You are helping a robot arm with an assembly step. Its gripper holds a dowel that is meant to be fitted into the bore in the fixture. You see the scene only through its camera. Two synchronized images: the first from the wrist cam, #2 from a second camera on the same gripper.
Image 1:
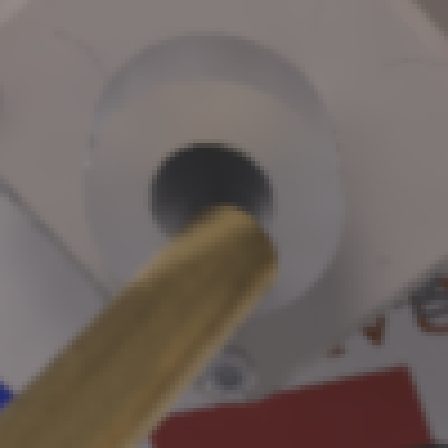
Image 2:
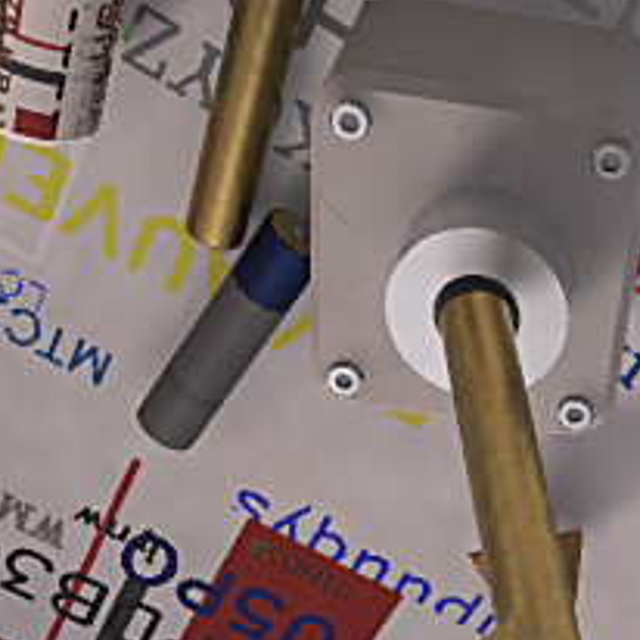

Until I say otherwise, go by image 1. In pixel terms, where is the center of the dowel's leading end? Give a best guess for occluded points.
[232, 251]
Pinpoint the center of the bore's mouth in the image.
[211, 201]
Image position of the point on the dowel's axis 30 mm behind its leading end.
[87, 410]
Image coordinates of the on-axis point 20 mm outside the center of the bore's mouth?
[209, 306]
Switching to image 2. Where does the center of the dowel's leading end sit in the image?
[473, 316]
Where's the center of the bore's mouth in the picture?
[476, 316]
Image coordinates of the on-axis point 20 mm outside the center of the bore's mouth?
[457, 397]
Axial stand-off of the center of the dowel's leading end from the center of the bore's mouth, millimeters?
5.4 mm
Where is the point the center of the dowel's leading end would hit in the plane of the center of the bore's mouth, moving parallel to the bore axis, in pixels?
[478, 295]
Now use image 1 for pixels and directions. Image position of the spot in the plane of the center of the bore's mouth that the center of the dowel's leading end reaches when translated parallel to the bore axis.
[232, 224]
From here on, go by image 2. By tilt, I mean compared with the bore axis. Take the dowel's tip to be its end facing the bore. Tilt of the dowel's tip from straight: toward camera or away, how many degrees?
Toward, 12°
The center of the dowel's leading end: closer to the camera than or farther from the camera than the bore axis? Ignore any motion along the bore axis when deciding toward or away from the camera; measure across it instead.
Closer
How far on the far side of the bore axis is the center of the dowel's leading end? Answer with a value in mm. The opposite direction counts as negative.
-2.9
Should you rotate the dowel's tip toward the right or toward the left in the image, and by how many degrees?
Toward the right, 18°
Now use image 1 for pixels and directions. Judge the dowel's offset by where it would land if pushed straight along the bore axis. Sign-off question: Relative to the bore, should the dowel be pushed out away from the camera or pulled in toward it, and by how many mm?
In toward the camera, 2.2 mm
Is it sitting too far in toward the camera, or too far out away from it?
Too far out away from it
